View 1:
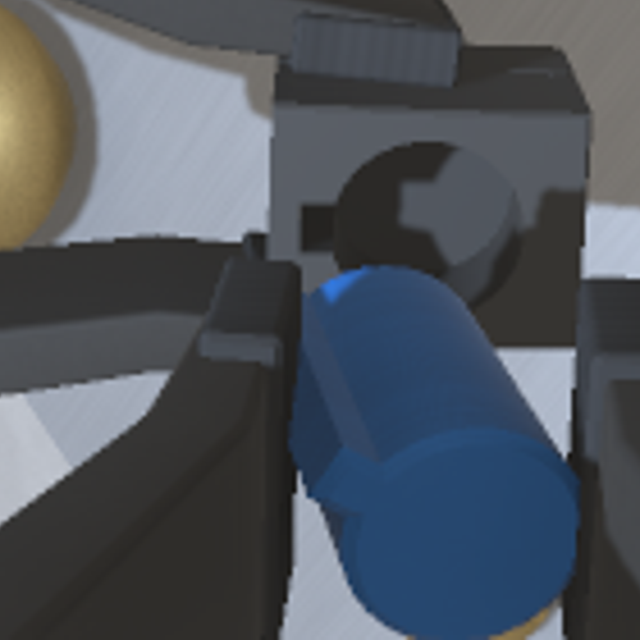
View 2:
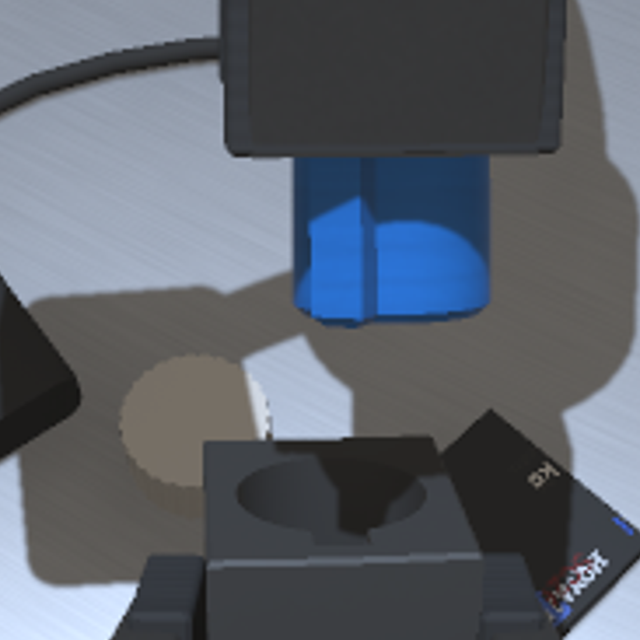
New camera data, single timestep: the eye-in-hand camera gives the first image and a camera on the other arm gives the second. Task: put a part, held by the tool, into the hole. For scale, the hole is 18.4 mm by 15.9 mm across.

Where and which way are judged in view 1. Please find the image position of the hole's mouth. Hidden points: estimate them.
(427, 232)
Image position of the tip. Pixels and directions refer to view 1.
(376, 357)
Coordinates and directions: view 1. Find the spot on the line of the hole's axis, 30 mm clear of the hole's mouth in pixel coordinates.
(447, 375)
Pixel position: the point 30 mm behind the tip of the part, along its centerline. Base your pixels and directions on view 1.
(468, 542)
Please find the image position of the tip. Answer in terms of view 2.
(391, 312)
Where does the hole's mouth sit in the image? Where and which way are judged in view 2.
(331, 492)
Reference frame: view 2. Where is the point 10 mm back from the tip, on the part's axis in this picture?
(390, 184)
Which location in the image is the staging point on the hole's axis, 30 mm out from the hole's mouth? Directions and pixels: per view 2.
(334, 141)
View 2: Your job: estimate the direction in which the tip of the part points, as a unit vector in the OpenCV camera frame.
[0.01, 1.00, -0.07]
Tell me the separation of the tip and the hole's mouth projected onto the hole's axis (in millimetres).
17.1 mm
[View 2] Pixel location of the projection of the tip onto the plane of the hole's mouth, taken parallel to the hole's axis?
(387, 511)
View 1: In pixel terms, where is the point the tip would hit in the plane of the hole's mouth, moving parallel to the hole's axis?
(372, 278)
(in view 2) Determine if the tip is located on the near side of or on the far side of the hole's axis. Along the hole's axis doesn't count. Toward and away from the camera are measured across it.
Near side
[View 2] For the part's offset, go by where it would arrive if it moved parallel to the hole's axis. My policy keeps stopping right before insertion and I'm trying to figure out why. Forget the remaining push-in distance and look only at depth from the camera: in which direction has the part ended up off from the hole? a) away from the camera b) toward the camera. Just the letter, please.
b
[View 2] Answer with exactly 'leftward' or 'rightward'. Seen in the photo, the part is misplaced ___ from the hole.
rightward
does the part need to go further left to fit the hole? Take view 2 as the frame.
yes
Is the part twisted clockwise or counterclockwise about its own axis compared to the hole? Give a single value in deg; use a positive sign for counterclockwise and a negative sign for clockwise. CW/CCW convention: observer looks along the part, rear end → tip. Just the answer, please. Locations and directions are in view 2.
-30
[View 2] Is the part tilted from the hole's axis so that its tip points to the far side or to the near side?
Near side
